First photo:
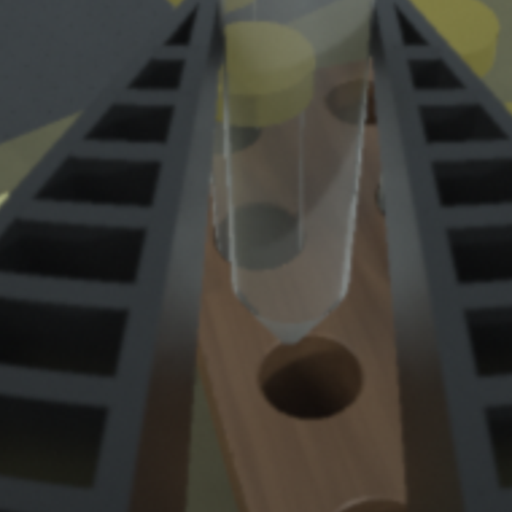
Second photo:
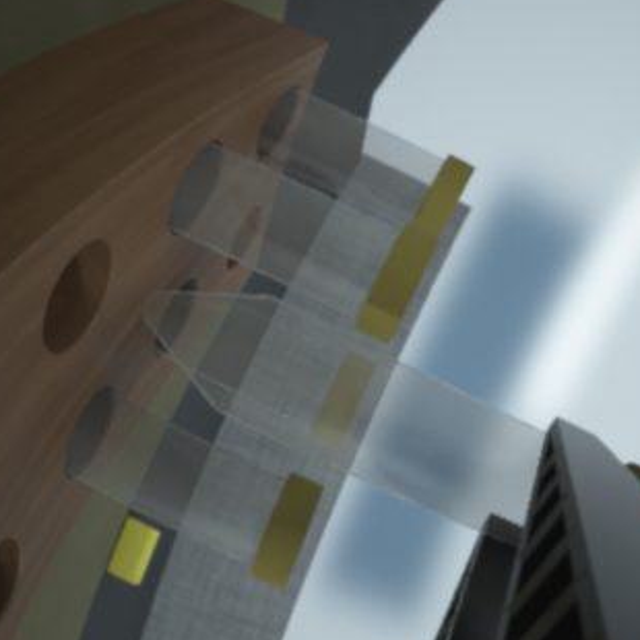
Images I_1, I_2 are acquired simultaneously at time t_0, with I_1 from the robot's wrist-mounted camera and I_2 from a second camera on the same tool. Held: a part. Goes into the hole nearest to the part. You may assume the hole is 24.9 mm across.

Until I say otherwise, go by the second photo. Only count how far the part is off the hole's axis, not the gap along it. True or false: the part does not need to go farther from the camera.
False
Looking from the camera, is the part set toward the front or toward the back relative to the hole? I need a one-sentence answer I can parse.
It is set toward the front.
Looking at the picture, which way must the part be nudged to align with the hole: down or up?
Down
